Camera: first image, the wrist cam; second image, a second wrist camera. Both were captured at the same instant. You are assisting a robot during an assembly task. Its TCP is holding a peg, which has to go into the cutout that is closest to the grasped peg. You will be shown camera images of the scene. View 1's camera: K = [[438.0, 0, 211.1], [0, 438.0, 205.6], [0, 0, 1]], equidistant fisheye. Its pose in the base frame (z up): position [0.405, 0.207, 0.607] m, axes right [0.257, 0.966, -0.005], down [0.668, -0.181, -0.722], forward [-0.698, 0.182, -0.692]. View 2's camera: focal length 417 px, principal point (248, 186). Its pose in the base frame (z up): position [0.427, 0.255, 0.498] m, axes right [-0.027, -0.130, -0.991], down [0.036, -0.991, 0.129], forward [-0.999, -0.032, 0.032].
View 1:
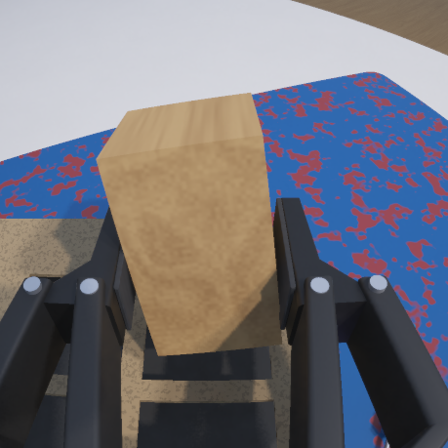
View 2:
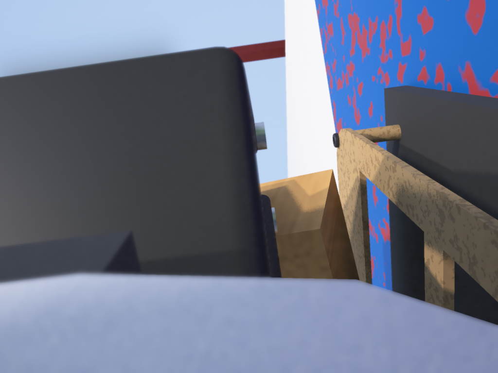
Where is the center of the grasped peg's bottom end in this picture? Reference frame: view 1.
(219, 309)
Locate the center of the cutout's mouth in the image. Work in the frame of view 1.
(206, 324)
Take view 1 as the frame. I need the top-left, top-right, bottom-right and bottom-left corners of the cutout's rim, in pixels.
(150, 276), (263, 275), (272, 379), (141, 379)
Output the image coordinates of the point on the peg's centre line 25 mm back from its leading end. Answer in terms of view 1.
(208, 249)
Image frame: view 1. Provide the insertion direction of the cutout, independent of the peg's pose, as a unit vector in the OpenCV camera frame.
[0.00, 0.72, 0.69]
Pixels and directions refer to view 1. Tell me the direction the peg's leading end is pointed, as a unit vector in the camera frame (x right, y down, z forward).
[0.15, 0.87, 0.48]
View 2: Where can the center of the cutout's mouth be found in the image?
(388, 279)
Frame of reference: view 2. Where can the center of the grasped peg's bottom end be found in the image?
(346, 267)
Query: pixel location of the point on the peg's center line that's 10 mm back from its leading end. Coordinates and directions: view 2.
(305, 272)
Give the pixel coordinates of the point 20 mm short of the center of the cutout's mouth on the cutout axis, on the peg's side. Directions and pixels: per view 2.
(305, 289)
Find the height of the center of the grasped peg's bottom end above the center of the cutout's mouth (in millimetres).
10
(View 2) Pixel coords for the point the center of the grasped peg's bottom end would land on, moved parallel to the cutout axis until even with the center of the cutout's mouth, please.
(386, 262)
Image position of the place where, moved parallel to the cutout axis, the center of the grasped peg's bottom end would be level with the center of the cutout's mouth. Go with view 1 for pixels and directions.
(219, 323)
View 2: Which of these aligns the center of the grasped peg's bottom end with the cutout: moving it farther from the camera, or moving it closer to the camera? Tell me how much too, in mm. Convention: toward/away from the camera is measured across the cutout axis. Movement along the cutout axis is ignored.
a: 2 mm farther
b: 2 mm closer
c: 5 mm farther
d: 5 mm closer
a
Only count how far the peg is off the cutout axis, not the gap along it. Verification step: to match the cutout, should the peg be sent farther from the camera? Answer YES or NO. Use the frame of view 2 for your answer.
YES
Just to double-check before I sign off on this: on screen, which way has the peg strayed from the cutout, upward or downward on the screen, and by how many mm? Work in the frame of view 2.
Upward, 4 mm
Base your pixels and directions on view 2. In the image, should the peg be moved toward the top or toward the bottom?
Bottom
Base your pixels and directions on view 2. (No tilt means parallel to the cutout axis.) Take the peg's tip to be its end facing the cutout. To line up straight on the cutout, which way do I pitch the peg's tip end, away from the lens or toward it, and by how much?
Away from the lens, 17°
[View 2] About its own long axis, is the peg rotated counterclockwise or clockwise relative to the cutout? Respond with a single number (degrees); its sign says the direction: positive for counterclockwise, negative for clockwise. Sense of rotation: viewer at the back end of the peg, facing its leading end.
0
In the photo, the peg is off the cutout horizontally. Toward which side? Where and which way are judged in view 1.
The right side
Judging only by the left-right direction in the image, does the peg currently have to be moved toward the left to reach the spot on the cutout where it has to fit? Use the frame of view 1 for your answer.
Yes
